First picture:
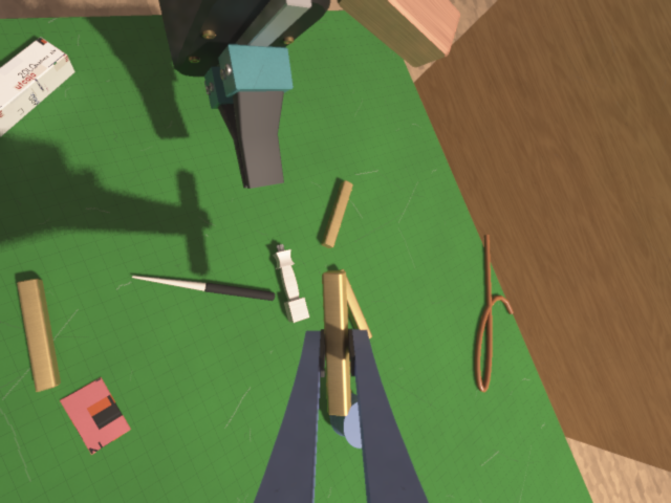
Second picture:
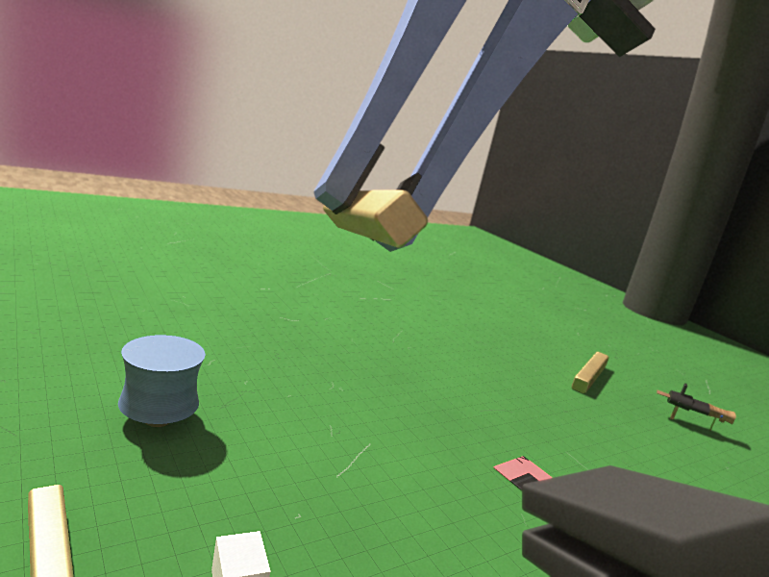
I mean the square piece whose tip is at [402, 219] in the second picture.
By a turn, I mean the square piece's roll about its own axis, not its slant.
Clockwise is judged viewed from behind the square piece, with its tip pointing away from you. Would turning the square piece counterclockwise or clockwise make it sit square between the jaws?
Clockwise

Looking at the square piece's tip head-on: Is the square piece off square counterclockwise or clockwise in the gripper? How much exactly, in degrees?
15 degrees clockwise

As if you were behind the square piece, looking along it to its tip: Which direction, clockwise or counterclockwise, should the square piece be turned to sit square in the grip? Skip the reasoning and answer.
Clockwise
